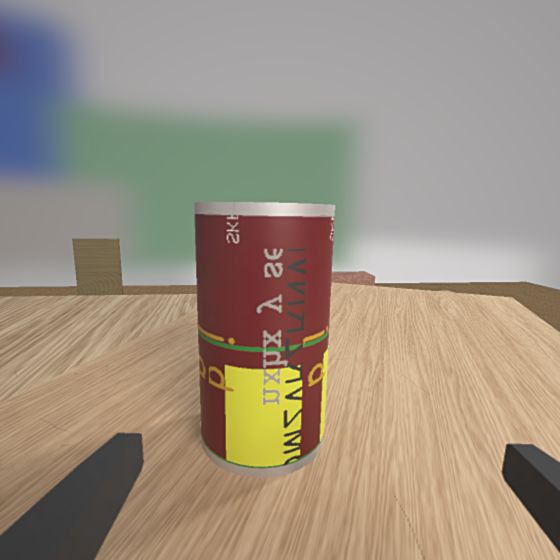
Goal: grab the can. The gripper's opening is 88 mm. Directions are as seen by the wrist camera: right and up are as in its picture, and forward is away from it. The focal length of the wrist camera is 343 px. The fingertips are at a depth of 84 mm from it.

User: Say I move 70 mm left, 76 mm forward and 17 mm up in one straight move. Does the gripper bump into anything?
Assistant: Yes

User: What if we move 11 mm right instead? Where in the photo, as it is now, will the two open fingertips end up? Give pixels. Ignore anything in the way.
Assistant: [189, 448] and [551, 458]
